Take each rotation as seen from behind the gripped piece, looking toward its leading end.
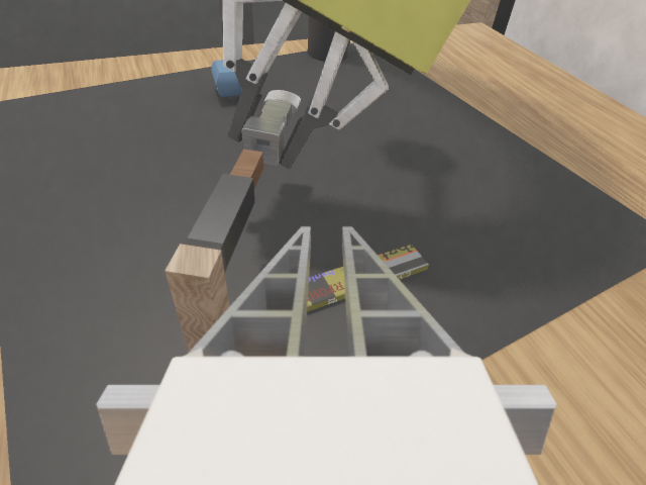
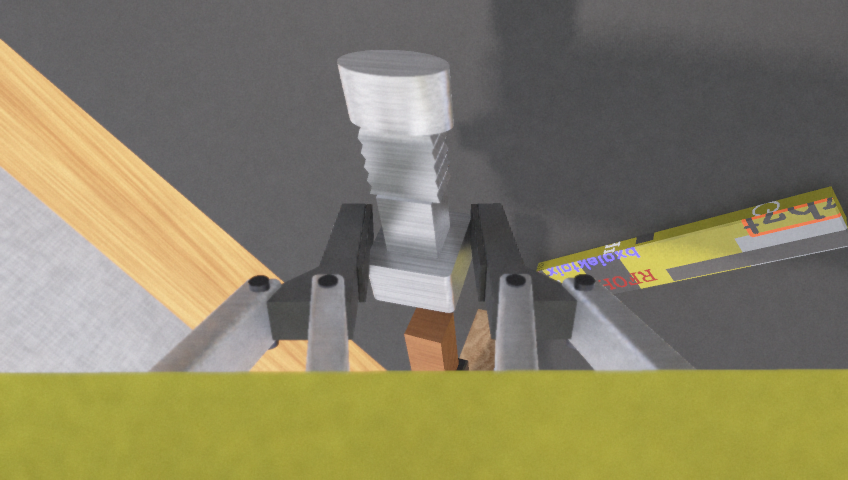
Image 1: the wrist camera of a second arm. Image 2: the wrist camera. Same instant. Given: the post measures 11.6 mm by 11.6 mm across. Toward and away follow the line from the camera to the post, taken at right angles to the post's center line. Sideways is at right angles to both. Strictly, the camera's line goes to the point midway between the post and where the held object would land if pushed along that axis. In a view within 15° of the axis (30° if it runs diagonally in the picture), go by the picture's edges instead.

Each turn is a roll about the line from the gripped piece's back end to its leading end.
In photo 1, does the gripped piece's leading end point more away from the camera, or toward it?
toward

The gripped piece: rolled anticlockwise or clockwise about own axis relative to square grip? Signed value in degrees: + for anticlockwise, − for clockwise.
-17

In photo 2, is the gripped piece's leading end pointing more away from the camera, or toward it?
away

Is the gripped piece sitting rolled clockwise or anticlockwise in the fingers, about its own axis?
clockwise
